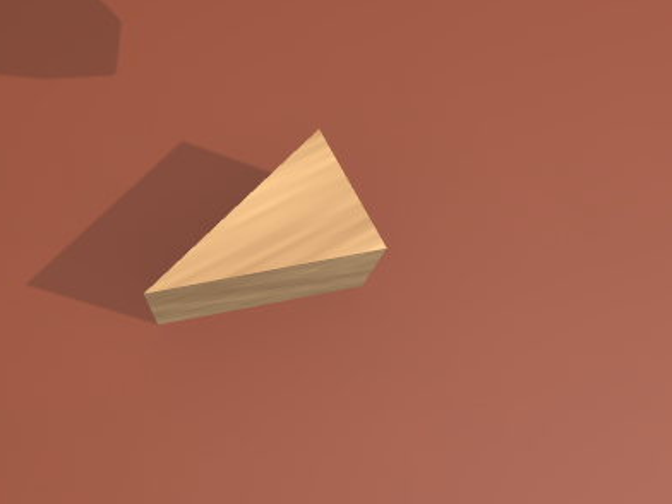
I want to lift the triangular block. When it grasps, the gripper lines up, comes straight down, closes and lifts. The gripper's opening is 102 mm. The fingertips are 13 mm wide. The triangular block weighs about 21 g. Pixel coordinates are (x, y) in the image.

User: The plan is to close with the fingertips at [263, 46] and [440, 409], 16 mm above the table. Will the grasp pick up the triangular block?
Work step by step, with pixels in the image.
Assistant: Way in: clear.
The fingers overlap it by 29 mm from their tips.
Width at the pads: 30 mm
Once gripped, the pads press on it head-on.
Weight: about 21 g
Center of mass: [279, 245], 16 mm horizontally from the middle of where it's gripped
The pads can hold that.
Answer: Yes
